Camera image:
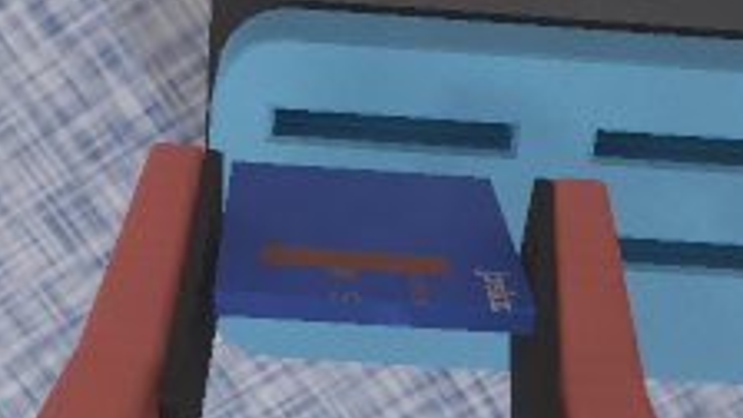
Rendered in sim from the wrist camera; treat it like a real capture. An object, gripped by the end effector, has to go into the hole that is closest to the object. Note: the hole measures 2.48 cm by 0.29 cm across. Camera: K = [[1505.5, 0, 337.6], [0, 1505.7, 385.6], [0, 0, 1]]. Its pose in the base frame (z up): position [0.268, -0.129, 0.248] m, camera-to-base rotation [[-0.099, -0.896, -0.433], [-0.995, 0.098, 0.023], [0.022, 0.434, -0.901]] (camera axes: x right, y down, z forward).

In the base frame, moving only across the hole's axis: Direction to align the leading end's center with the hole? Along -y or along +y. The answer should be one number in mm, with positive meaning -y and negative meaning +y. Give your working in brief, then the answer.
Move right ≈ 3.9 mm, along [0.06, -1.00, 0.00]
Move to the far side ≈ 0.7 mm, along [-1.00, -0.06, 0.00]
y: 3.9 × -1.0 + 0.7 × -0.06 = -3.9 mm
Answer: +3.9

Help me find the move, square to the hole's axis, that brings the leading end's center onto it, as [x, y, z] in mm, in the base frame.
[-0.5, -3.9, 0.0]

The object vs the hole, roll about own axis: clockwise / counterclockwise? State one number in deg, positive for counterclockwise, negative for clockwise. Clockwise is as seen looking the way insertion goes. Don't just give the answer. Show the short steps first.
Across its leading end, its midline runs from [231, 170] to [488, 187]
Matched to the hole, that would run from [231, 170] to [488, 187]
So it's rolled about 0°
Answer: 0

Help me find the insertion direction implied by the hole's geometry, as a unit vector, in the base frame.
[0.00, 0.00, -1.00]

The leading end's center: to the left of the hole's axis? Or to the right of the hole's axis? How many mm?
left, 3.9 mm

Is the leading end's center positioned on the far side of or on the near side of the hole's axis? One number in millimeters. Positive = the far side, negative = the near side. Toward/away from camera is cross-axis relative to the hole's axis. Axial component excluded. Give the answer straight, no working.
-0.7

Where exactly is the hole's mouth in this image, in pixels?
[393, 131]

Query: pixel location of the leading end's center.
[360, 179]

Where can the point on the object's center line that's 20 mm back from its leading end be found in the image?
[369, 255]

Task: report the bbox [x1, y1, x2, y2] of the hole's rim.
[272, 109, 514, 152]

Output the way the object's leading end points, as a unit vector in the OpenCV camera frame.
[-0.02, -0.43, 0.90]

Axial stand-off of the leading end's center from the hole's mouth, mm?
16.0 mm

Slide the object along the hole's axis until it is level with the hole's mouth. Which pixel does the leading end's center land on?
[354, 130]

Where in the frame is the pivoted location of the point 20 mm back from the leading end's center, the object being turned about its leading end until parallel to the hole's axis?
[369, 255]
